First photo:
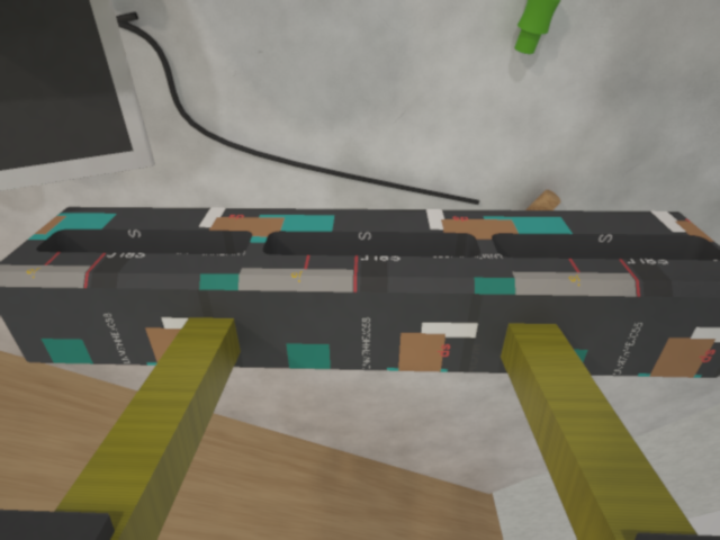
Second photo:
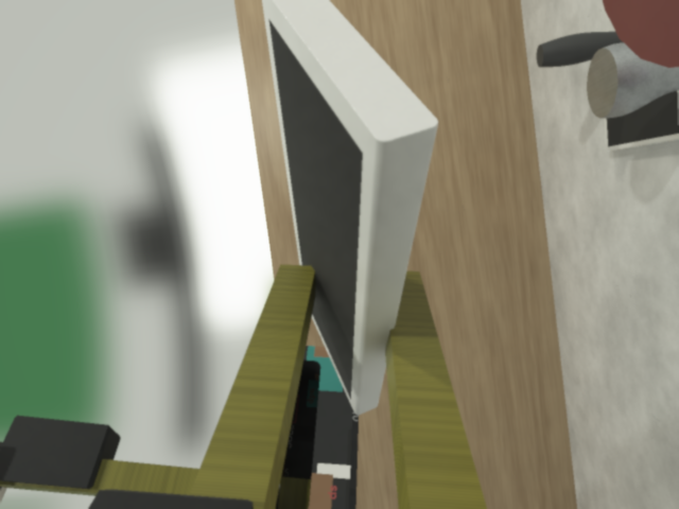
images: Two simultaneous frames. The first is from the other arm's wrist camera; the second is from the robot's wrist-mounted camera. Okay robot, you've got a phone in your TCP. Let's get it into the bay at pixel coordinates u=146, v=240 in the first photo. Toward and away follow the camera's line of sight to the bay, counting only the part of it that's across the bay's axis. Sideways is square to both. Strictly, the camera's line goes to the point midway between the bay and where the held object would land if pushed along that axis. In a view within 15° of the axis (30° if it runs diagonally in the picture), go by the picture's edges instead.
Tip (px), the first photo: [55, 176]
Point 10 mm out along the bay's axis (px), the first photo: [135, 205]
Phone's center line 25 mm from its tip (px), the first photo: [14, 75]
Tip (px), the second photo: [338, 349]
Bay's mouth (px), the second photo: [299, 429]
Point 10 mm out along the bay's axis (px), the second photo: [297, 421]
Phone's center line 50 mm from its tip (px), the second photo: [337, 277]
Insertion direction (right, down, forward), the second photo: [0.01, 0.58, 0.82]
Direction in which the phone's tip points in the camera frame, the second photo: [0.02, 0.57, 0.82]
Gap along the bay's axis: 12.0 mm
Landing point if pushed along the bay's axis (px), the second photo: [338, 361]
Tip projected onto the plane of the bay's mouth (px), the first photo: [71, 216]

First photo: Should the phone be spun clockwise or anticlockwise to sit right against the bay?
clockwise

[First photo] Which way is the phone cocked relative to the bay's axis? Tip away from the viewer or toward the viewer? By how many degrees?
Away, 1°

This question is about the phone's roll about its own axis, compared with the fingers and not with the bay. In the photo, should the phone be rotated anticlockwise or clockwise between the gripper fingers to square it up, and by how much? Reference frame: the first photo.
It should be rotated 27° clockwise between the fingers.

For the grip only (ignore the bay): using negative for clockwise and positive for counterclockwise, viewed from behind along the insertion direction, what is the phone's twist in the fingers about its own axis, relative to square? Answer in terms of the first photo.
27°

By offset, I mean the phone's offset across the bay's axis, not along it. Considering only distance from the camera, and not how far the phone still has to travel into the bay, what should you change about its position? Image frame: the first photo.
Move it closer to the camera
